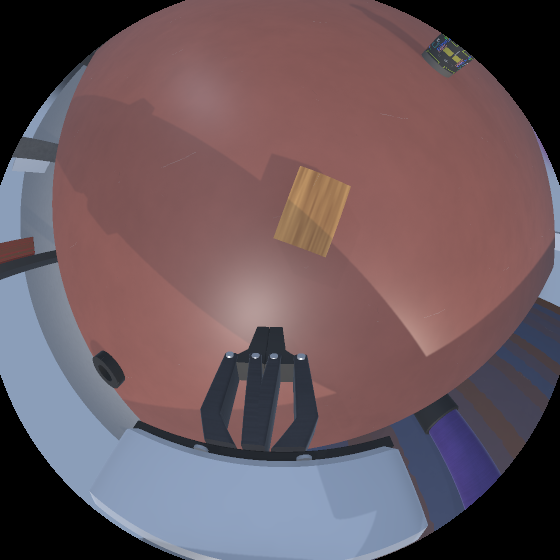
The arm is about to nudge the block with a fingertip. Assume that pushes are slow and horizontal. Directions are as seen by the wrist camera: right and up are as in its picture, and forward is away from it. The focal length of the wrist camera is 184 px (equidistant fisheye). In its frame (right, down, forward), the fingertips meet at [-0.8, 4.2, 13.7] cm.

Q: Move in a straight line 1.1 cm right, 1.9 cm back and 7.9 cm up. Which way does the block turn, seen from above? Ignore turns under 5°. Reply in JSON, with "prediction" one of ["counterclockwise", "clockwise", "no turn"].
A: {"prediction": "clockwise"}

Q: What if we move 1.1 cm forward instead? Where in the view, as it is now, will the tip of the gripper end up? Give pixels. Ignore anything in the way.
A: [270, 330]

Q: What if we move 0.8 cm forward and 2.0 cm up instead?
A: [270, 308]
